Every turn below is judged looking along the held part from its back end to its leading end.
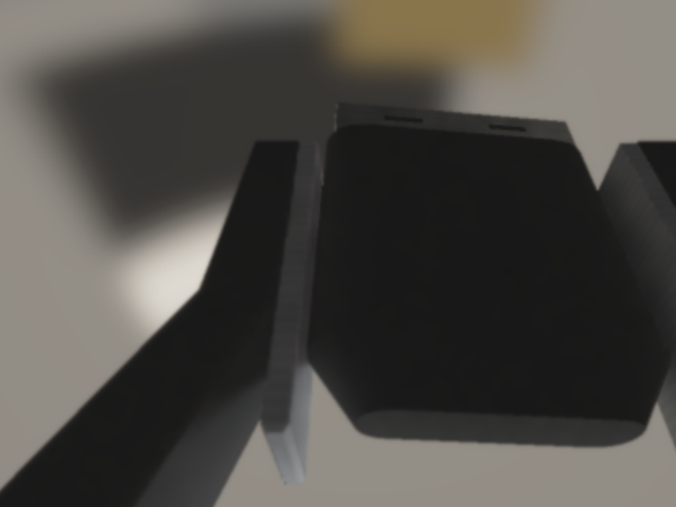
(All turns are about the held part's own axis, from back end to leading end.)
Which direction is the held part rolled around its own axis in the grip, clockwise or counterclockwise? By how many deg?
Clockwise, 6 degrees

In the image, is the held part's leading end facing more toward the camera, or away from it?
Away

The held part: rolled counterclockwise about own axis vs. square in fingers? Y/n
No
